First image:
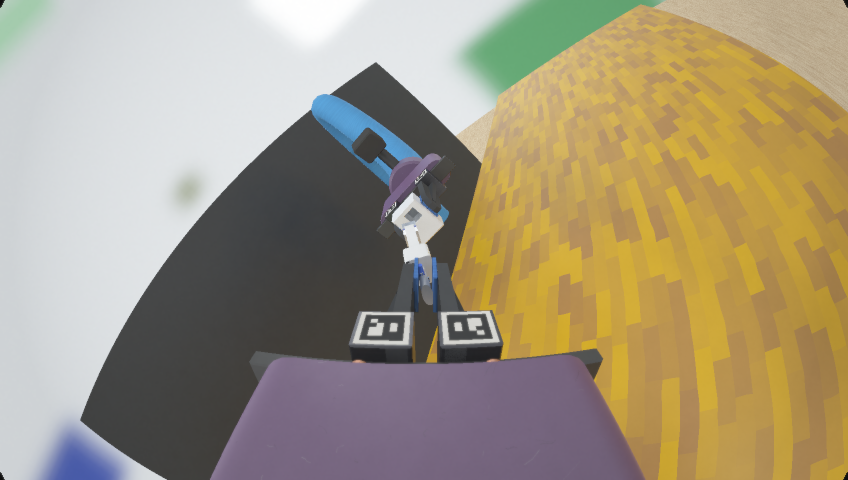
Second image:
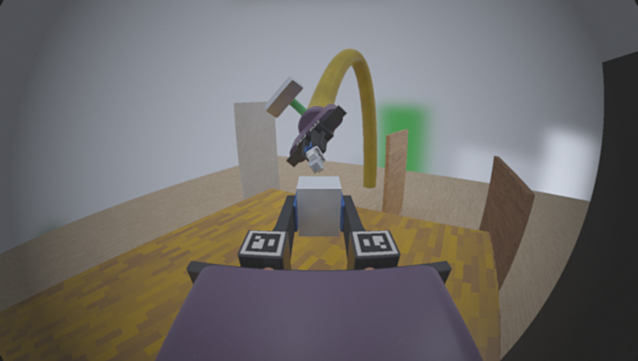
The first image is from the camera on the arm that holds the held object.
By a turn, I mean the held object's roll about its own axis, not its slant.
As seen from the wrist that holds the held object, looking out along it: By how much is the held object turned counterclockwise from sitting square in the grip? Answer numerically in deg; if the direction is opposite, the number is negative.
13

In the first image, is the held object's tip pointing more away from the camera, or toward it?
away

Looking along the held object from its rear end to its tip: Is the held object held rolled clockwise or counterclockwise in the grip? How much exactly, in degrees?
counterclockwise, 13 degrees

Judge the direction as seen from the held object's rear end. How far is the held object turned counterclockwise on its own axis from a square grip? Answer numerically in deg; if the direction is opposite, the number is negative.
13

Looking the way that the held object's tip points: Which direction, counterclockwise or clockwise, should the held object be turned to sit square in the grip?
clockwise
